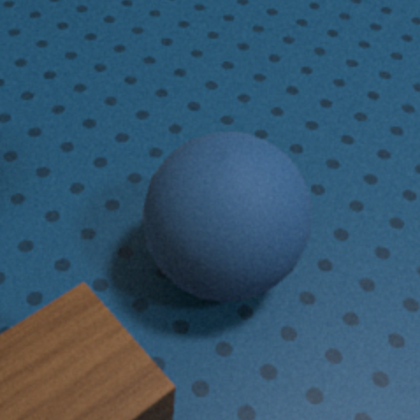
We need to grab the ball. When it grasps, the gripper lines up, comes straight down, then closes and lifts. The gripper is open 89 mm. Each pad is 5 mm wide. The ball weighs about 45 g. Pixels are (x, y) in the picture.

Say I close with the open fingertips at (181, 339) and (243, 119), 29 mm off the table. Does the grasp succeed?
Yes
